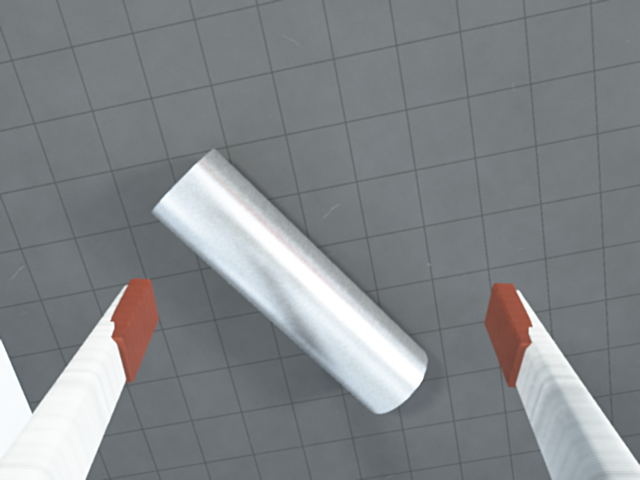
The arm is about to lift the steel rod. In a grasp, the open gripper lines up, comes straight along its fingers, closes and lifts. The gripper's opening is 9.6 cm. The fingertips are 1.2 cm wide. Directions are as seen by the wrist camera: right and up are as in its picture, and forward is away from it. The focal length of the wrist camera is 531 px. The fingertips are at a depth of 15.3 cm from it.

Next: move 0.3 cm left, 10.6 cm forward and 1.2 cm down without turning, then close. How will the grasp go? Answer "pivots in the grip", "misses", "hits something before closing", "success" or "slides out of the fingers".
slides out of the fingers

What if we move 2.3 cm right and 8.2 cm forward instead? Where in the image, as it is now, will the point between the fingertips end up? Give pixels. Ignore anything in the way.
(372, 280)

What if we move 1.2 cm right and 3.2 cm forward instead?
(354, 290)
